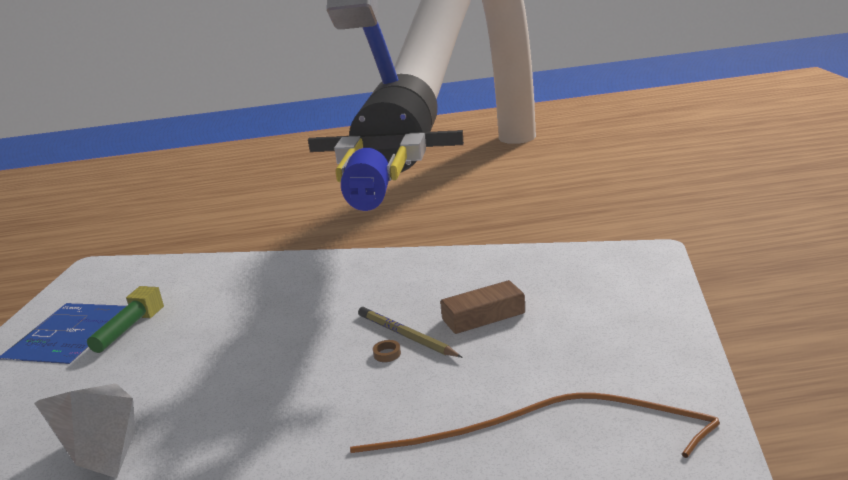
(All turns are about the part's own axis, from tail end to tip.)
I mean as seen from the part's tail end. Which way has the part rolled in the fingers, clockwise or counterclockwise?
counterclockwise

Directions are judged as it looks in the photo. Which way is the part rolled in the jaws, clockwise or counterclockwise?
clockwise

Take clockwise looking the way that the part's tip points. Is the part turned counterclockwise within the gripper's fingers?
yes

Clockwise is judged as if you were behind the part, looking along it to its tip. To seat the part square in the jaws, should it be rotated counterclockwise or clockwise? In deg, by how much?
4.4° clockwise
